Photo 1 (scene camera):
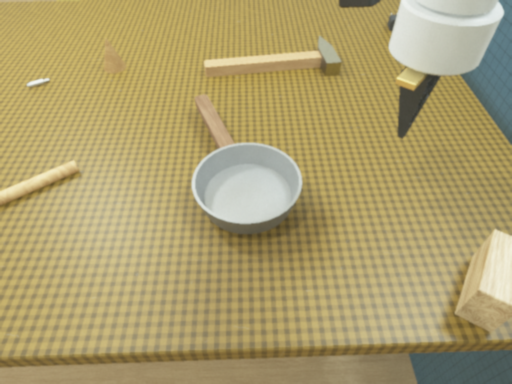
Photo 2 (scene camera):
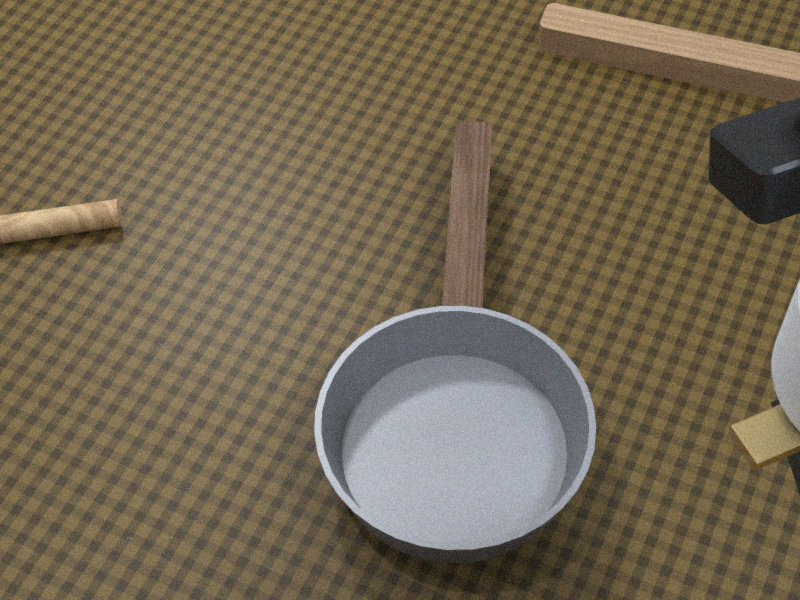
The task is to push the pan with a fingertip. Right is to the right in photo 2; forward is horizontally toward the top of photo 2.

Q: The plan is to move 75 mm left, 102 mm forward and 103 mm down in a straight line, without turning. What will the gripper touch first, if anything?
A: The pan
